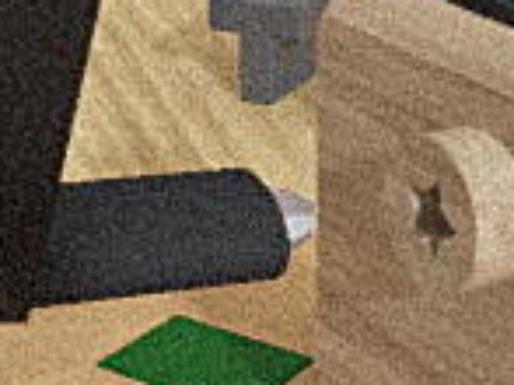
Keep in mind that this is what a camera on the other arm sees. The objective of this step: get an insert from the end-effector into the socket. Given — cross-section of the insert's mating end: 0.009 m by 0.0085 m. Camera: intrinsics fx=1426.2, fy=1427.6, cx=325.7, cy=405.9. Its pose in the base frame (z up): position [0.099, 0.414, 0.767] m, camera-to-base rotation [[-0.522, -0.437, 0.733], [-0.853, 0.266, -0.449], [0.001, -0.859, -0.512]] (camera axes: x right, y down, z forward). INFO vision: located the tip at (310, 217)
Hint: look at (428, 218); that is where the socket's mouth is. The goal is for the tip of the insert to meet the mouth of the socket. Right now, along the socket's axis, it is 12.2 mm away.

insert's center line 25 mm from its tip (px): (92, 239)
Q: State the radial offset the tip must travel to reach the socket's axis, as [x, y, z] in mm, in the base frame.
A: [-5.1, 0.0, -0.9]
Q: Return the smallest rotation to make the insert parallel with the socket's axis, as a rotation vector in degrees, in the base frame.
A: [-6, 0, 3]
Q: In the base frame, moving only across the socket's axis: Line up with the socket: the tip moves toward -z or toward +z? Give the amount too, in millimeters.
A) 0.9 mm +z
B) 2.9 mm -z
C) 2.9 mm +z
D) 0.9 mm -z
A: D
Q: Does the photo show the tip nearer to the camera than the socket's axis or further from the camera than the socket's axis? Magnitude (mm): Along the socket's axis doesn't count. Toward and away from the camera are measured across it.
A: further, 4.1 mm
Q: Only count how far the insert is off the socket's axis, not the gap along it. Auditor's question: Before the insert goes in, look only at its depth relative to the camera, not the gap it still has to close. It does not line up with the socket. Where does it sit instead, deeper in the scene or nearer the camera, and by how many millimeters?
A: Deeper in the scene, 4.1 mm
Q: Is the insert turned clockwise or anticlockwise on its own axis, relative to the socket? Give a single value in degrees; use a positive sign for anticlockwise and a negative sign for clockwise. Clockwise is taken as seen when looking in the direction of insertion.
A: -5
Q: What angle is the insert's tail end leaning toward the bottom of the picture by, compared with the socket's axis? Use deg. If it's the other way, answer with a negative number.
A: -7
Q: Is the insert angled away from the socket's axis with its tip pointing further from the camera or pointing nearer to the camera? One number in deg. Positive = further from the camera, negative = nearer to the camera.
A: 0
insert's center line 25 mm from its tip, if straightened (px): (98, 268)
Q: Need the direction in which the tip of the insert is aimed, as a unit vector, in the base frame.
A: [-0.05, -0.99, -0.11]
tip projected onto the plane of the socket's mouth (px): (402, 194)
